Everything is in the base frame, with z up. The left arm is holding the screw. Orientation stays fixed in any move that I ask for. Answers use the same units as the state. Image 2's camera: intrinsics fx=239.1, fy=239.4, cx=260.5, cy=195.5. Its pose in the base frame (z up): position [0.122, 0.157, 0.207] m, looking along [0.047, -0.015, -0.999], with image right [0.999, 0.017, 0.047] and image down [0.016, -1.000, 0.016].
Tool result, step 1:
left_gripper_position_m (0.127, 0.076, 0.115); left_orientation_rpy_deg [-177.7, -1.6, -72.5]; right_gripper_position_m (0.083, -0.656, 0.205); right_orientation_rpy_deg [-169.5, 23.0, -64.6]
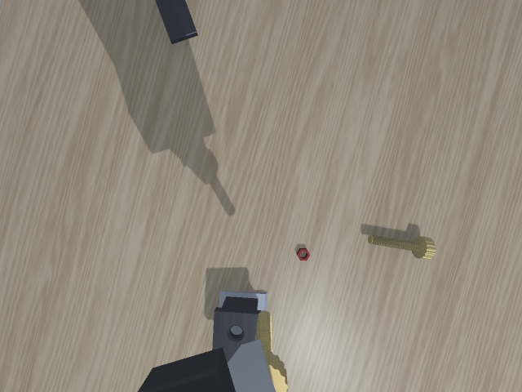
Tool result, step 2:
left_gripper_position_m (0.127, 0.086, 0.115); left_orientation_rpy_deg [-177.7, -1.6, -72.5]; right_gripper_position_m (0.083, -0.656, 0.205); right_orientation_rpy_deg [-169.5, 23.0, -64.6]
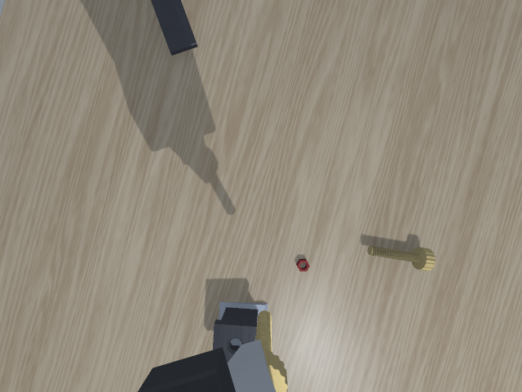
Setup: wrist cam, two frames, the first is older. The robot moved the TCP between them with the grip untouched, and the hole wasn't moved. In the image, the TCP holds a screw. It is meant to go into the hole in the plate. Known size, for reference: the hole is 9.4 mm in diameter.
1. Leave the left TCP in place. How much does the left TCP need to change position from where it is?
(0.000, 0.000, 0.000)
